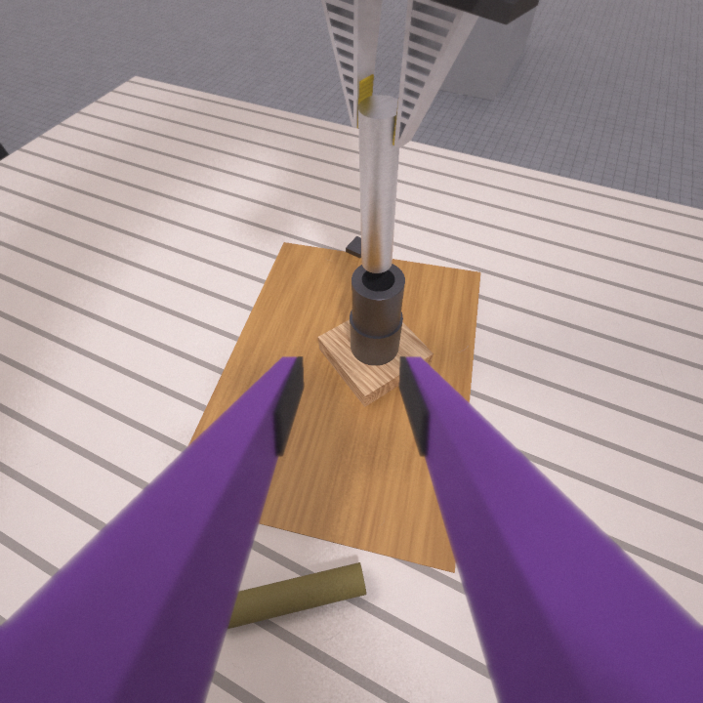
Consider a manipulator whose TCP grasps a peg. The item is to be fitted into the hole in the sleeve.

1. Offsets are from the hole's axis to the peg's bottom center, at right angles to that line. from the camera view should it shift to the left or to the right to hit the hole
to the right

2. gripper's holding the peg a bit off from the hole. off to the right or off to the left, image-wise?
to the left

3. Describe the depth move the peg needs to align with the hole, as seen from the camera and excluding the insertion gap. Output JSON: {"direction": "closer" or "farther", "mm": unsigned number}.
{"direction": "closer", "mm": 5}

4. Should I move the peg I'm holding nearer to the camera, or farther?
I should move it nearer.

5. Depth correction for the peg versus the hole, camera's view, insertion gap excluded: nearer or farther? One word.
nearer

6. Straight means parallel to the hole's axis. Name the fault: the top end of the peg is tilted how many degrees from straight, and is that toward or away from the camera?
2 degrees toward the camera

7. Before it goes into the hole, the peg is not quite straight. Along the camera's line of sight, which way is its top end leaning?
Toward the camera
